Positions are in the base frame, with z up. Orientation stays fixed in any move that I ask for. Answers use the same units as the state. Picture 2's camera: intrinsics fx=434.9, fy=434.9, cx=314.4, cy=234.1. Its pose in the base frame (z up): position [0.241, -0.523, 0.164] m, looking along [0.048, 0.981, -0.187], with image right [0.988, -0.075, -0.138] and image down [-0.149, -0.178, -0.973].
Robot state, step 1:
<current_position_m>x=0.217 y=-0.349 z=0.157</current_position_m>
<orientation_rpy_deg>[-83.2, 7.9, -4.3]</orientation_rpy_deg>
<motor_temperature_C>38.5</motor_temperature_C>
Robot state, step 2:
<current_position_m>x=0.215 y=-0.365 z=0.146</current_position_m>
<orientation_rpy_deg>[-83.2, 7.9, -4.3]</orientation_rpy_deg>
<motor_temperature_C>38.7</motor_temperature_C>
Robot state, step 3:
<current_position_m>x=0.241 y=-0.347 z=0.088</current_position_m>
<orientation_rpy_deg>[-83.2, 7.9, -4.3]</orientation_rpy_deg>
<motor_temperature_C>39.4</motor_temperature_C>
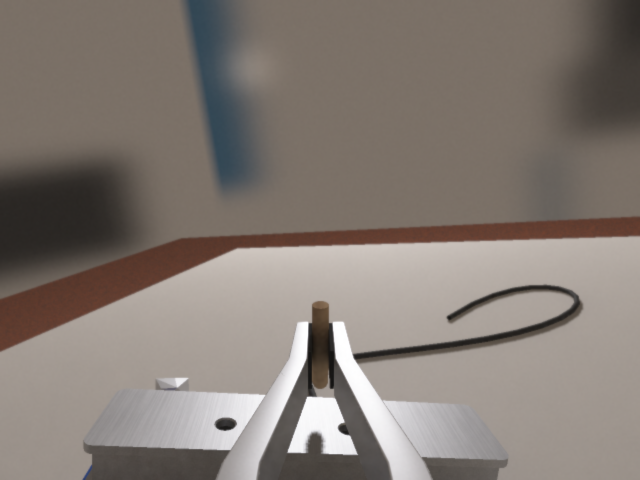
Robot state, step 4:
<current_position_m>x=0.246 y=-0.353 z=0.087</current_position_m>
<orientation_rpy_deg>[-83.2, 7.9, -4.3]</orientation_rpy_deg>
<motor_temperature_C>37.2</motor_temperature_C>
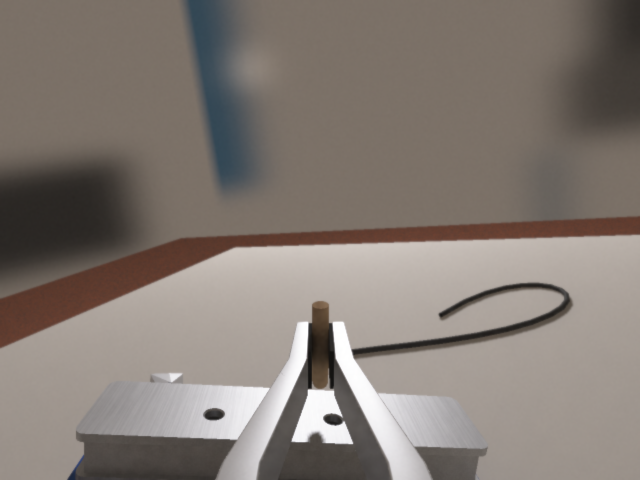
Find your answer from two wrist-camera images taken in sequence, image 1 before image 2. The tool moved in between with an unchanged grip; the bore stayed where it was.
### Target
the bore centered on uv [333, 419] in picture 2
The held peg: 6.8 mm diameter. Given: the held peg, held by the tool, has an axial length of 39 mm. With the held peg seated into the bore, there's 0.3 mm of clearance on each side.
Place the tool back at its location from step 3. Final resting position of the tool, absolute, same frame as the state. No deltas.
x=0.241 y=-0.347 z=0.088
